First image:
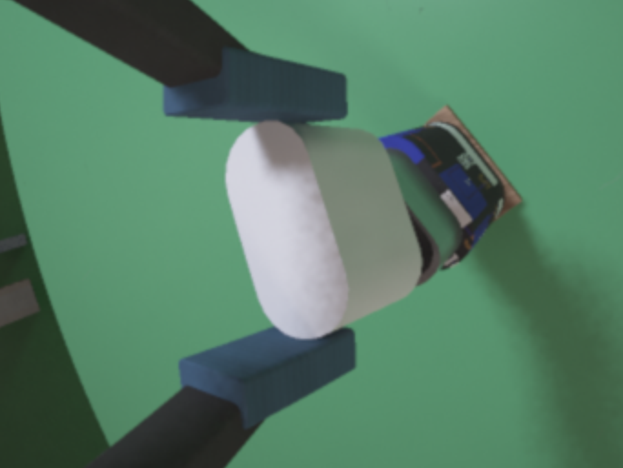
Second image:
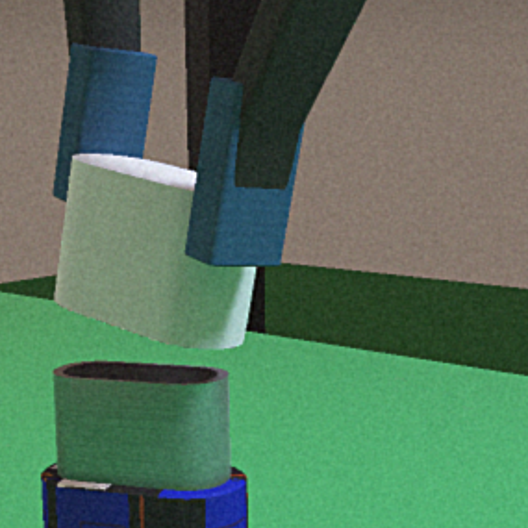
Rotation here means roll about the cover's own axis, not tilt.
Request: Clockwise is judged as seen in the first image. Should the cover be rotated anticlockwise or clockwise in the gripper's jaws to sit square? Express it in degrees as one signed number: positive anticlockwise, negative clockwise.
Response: -19

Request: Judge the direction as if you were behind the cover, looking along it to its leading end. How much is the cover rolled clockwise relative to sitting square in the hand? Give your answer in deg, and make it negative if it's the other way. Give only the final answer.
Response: -19

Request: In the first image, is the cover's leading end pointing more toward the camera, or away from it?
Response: Away
